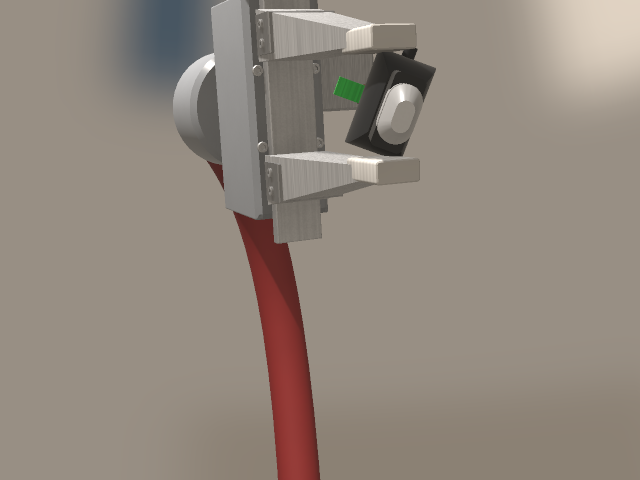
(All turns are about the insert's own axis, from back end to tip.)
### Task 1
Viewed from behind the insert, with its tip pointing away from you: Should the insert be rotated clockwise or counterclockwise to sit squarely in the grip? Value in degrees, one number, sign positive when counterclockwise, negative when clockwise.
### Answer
-23
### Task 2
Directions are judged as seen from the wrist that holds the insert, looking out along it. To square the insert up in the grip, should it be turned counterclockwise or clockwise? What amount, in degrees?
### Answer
23° clockwise
